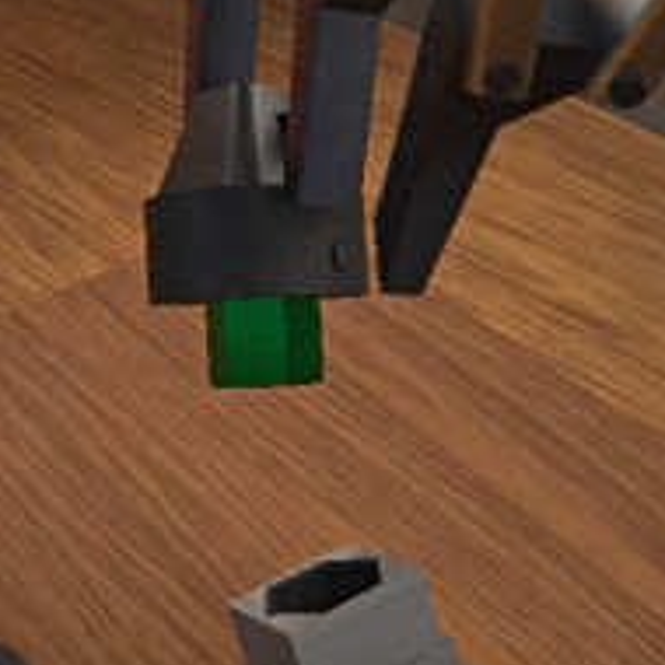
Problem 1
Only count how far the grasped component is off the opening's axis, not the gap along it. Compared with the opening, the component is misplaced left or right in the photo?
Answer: Right
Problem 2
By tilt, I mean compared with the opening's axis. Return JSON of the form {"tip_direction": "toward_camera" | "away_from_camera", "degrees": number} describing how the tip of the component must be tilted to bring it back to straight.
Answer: {"tip_direction": "away_from_camera", "degrees": 7.5}
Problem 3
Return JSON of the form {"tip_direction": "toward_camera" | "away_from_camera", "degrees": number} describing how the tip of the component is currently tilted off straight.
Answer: {"tip_direction": "toward_camera", "degrees": 7.5}
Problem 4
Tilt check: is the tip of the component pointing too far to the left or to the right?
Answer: left
